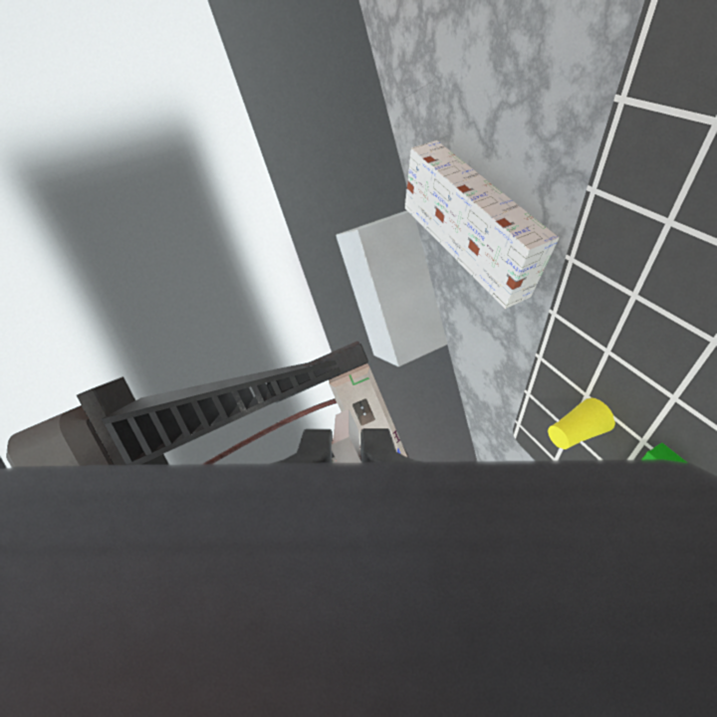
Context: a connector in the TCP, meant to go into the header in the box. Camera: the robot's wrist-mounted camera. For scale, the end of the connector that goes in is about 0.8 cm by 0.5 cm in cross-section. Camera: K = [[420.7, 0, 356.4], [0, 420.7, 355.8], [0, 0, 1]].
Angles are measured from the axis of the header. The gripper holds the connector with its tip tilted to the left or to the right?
The tip is tilted to the right.
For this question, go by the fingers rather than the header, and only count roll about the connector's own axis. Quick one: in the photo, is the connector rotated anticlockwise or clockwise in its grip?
It's rotated anticlockwise in its grip.
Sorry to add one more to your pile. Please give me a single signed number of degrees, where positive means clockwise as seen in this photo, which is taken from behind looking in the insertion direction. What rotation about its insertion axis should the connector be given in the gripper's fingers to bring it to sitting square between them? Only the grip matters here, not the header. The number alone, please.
24.1
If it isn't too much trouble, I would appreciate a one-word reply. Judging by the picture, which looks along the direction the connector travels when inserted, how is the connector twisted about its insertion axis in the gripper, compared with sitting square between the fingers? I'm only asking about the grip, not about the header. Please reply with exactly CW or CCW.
CCW
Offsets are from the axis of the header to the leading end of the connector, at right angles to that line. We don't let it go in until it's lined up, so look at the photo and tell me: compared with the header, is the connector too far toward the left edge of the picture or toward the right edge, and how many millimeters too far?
Toward the left edge, 6.3 mm
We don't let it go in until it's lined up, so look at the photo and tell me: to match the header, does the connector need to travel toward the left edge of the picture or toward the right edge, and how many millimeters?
Toward the right edge, 6.3 mm
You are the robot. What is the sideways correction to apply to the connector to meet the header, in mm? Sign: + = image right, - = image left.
+6.3 mm
